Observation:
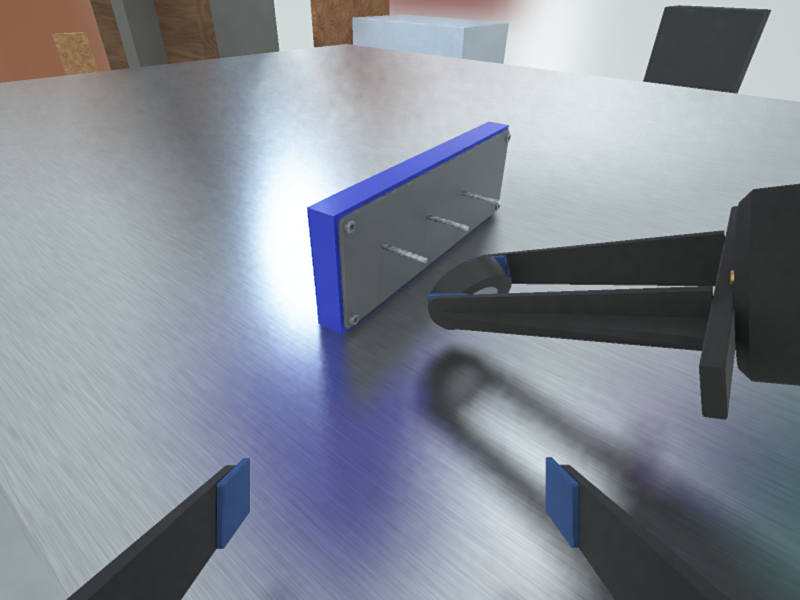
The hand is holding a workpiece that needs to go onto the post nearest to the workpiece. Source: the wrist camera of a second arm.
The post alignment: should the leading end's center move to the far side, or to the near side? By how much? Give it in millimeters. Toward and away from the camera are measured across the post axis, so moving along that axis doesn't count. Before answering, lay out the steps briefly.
Leading end at (462, 284), post at (426, 260)
Gap along the axis ≈ 22.6 mm
Pushed straight on, it lands at (426, 271)
Its miss has a component of 3.3 px to the far side
Scale that way ≈ 0.77 px/mm
Offset = 3.3 / 0.77 = 4.3 mm
Answer: near side, 4.3 mm
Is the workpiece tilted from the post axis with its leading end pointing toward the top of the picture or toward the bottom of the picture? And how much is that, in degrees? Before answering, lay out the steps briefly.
Leading end at (462, 284)
10 mm back along its center line: (472, 298)
If it were straight, that would be at (479, 290)
The difference has a component of 9.7 px toward the bottom of the picture
At about 1.91 px/mm, that's 9.7 / 1.91 = 5.1 mm
Its rear end leans asin(5.1 / 10) = 31° that way, so its leading end points toward the top of the picture
Answer: up, 31°
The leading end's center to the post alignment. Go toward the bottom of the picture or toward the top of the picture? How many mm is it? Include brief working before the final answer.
Leading end at (462, 284), post at (426, 260)
Gap along the axis ≈ 22.6 mm
Pushed straight on, it lands at (426, 271)
Its miss has a component of 9.9 px toward the bottom of the picture
Scale that way ≈ 1.82 px/mm
Offset = 9.9 / 1.82 = 5.4 mm
Answer: up, 5.4 mm
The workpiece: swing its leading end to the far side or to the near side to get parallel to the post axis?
near side
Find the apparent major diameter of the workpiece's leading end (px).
81 px
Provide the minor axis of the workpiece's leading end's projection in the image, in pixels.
35 px
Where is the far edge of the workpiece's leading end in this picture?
(478, 292)
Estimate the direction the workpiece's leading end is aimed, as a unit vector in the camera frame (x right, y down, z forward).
[-0.46, -0.75, 0.48]
